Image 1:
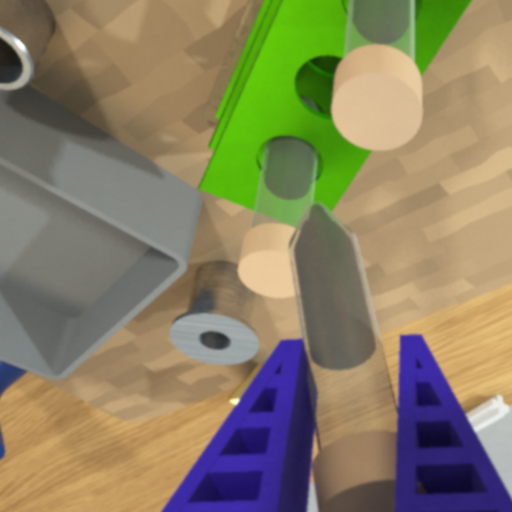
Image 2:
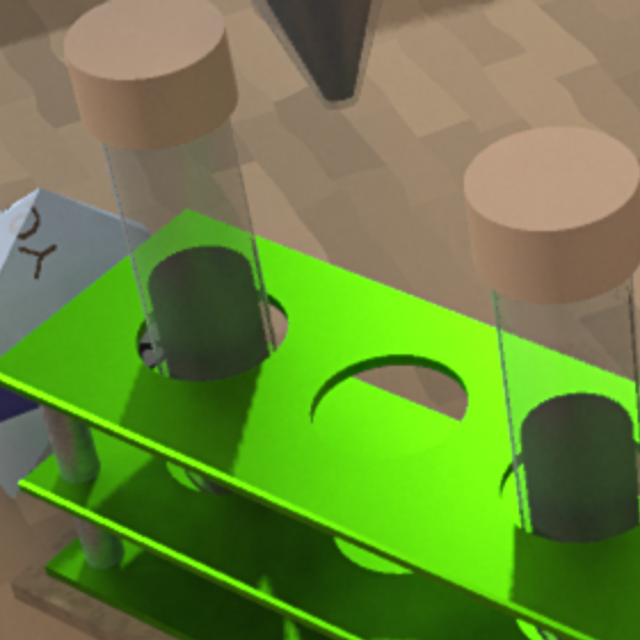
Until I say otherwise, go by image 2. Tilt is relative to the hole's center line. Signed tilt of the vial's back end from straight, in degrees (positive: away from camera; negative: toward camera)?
+12°
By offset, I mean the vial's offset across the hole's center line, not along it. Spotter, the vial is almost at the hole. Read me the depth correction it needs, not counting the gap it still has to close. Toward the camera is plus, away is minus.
-1 mm
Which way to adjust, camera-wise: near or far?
Far.
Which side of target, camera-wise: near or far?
Near.
